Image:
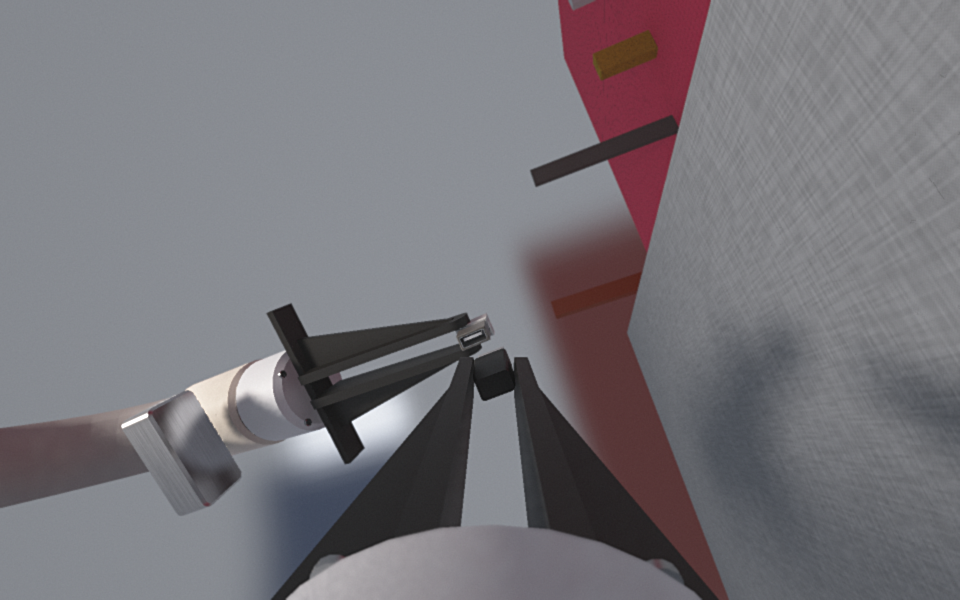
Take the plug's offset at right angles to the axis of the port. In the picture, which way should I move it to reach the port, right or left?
left

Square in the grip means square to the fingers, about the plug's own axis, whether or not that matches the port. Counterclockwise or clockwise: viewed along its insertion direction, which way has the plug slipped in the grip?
It has slipped counterclockwise in the grip.

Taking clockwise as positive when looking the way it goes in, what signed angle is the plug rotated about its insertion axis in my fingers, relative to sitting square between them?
-21.1°

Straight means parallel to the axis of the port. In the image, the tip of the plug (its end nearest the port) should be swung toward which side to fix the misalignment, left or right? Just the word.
right

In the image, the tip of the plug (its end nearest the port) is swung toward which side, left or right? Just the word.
left
